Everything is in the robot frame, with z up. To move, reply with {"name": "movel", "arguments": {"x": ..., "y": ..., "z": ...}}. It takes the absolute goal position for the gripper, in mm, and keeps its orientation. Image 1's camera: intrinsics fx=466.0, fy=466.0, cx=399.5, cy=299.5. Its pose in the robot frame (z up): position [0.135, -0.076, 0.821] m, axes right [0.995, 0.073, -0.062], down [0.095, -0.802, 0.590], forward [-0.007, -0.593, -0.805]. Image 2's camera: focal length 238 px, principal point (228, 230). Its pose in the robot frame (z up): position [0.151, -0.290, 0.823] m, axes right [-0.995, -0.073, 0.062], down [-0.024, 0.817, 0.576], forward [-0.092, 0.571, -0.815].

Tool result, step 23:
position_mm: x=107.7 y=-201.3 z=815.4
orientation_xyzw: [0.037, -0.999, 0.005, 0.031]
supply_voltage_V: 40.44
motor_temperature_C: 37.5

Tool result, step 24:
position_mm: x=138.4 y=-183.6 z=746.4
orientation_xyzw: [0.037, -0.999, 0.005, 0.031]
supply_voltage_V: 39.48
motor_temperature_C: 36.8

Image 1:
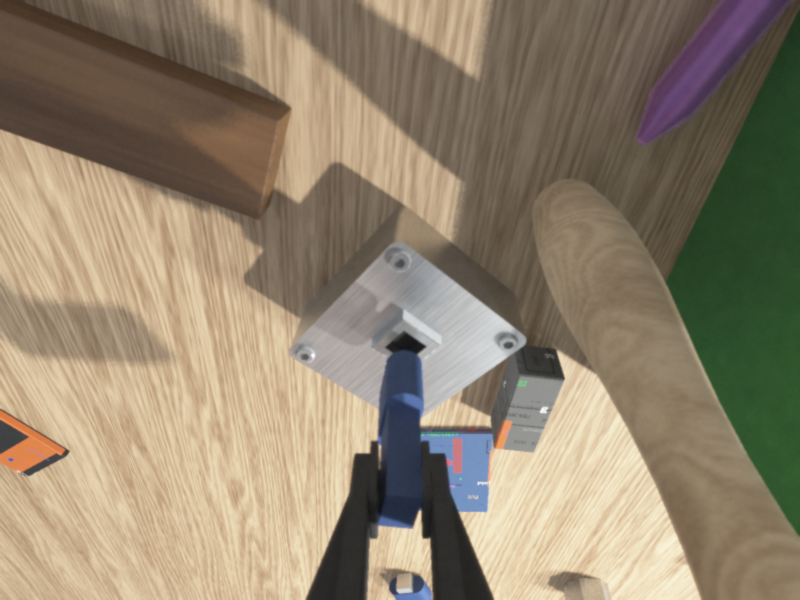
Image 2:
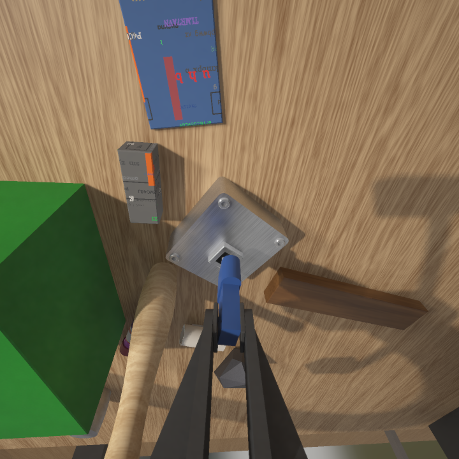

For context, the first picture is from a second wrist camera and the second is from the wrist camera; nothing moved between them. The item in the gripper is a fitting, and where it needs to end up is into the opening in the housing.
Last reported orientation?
[0.037, -0.999, 0.005, 0.031]
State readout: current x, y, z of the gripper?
x=138.4 y=-183.6 z=746.4
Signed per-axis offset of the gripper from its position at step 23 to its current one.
x=30.7 y=17.7 z=-69.0
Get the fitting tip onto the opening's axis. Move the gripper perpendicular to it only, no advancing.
{"name": "movel", "arguments": {"x": 139.7, "y": -180.6, "z": 746.4}}
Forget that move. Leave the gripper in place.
{"name": "movel", "arguments": {"x": 138.4, "y": -183.6, "z": 746.4}}
